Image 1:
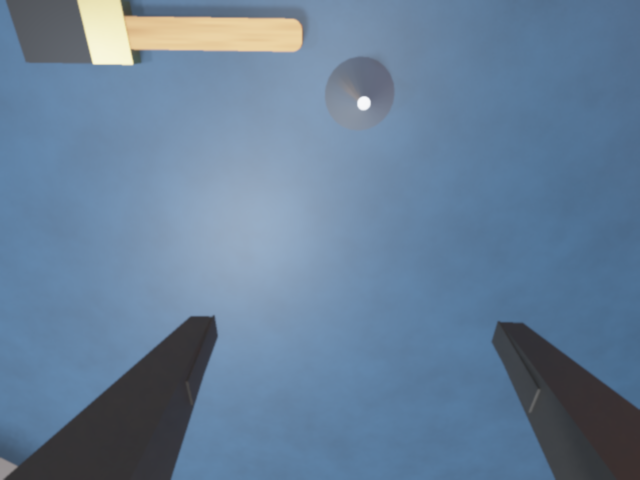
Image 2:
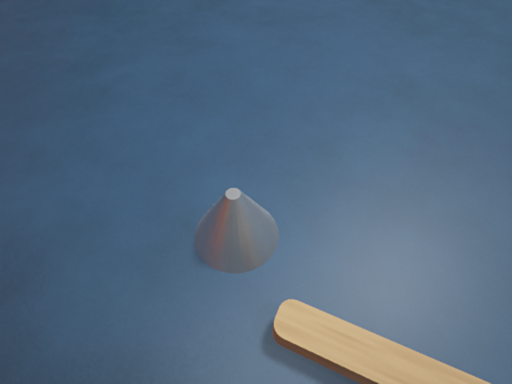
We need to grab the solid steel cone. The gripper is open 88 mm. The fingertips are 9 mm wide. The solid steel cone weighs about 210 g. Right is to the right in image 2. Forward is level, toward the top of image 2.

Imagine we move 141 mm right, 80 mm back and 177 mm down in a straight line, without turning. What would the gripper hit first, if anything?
Nothing
